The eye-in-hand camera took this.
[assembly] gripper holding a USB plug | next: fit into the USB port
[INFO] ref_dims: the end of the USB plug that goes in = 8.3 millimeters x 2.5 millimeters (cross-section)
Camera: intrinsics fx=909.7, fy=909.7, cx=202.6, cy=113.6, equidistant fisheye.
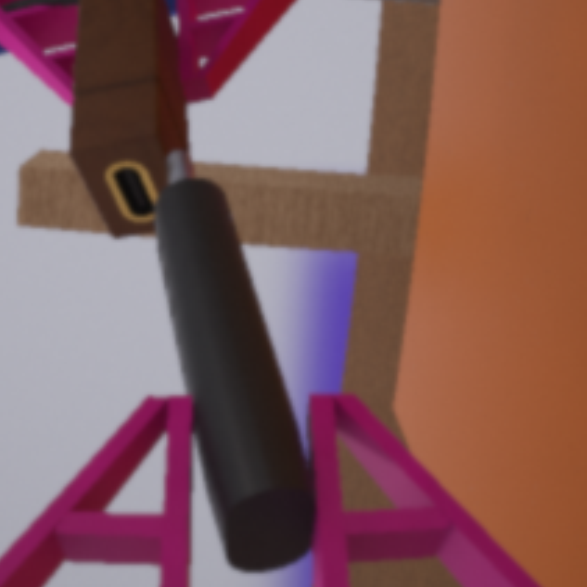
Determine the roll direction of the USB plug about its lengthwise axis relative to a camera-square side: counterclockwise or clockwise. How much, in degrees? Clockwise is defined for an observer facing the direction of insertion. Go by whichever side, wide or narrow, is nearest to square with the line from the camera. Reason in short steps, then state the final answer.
Across its leading end, its midline runs from (168, 184) to (193, 181)
Square to the camera, that would run from (168, 186) to (192, 180)
So it's rolled about 8° clockwise
Answer: Clockwise, 8°
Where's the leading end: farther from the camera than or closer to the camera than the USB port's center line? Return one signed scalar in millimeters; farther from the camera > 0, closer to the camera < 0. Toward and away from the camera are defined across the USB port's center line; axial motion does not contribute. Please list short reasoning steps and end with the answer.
Leading end at (180, 183), USB port at (134, 192)
Gap along the axis ≈ 3.2 mm
Pushed straight in, it lands at (179, 159)
Its miss has a component of 32.0 px closer to the camera
Scale that way ≈ 6.18 px/mm
Offset = 32.0 / 6.18 = 5.2 mm
Answer: -5.2
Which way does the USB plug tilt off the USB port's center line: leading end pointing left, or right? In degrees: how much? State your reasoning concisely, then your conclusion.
Leading end at (180, 183)
30 mm back along its center line: (238, 408)
If it were straight, that would be at (196, 462)
The difference has a component of 39.7 px right
At about 12.75 px/mm, that's 39.7 / 12.75 = 3.1 mm
Its back end leans asin(3.1 / 30) = 6° that way, so its leading end points left
Answer: Left, 6°
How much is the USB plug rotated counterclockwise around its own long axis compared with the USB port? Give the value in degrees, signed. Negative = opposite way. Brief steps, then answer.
Across its leading end, its midline runs from (168, 184) to (193, 181)
Matched to the USB port, that would run from (169, 186) to (192, 179)
So it's rolled about 12° clockwise
Answer: -12
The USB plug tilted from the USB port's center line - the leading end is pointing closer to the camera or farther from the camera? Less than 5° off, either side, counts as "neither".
Farther
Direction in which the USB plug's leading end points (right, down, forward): [-0.16, -0.51, 0.85]
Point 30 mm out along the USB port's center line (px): (138, 452)
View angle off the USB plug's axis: 36°
